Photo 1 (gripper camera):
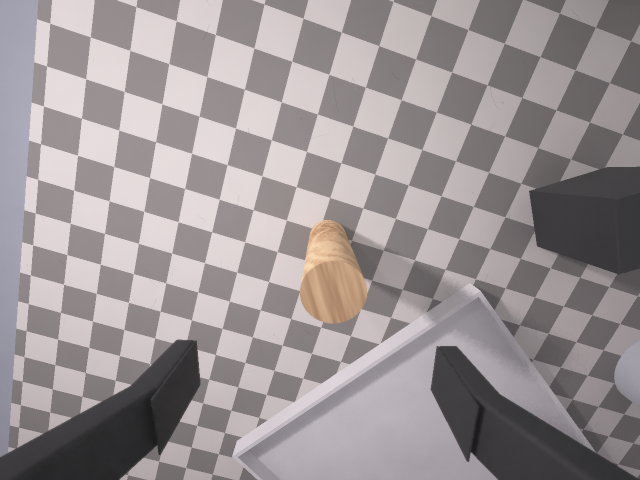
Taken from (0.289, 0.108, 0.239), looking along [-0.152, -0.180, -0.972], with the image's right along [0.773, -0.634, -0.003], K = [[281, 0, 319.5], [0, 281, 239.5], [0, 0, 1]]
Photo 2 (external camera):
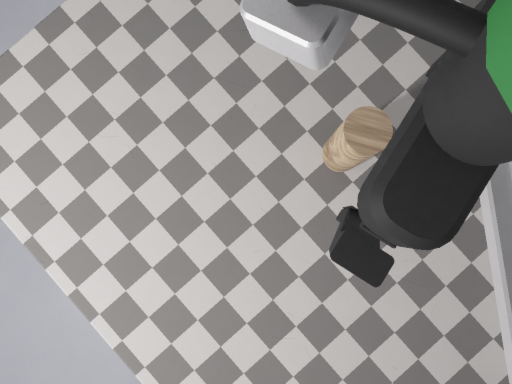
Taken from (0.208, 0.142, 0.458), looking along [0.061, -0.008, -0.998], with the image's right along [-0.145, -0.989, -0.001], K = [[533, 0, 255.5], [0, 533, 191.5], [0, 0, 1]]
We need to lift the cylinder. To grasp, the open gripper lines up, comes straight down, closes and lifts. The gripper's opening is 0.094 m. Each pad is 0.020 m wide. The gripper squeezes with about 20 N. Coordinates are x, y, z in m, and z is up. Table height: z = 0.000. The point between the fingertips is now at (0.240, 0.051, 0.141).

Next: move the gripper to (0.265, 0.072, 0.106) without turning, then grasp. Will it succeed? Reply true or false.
true
